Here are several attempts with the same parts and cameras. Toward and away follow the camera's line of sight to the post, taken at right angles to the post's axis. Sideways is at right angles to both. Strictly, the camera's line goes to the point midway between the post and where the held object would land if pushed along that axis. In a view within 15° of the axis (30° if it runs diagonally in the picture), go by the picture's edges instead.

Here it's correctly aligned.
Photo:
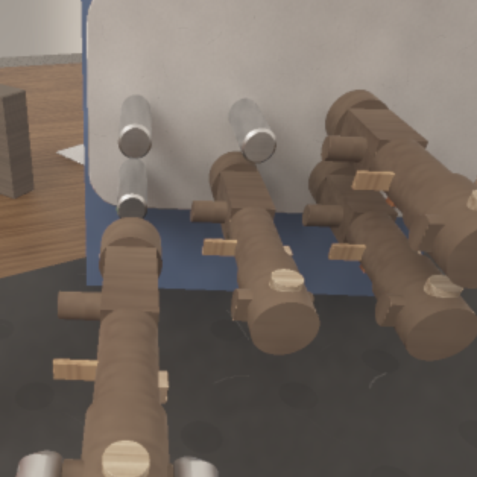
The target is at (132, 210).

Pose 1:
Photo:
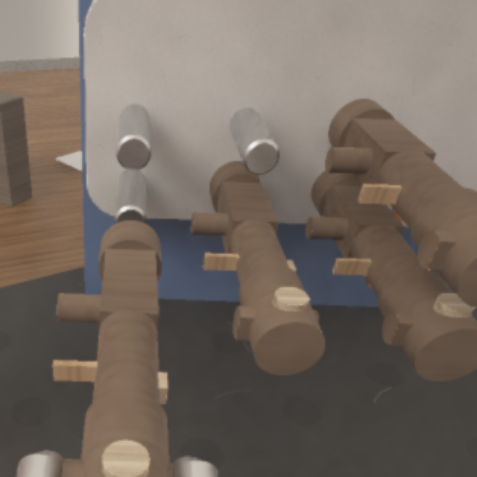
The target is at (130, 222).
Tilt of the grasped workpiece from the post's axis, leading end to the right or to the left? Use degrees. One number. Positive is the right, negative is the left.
-0.1

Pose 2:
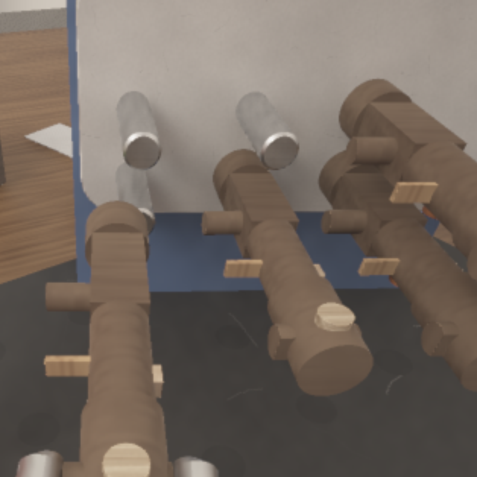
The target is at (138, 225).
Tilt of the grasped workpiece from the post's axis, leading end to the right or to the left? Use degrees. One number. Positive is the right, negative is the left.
2.2

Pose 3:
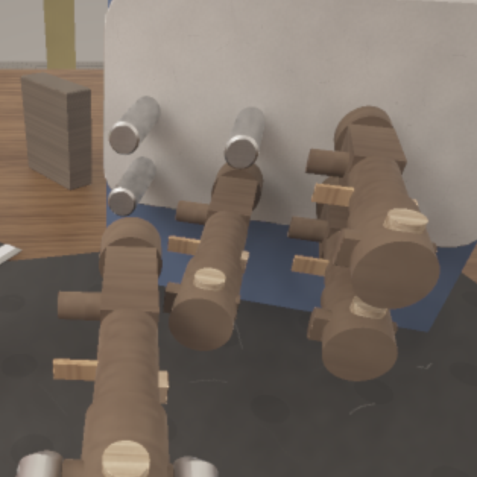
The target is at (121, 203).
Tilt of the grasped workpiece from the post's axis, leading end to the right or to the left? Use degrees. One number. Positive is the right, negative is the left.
-12.7

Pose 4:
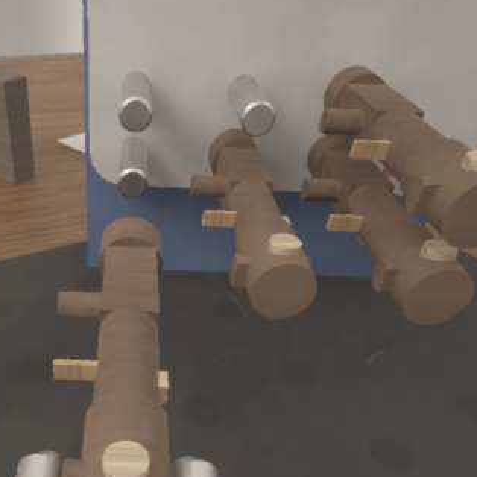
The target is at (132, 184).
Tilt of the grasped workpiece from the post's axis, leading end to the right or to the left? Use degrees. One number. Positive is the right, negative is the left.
0.0
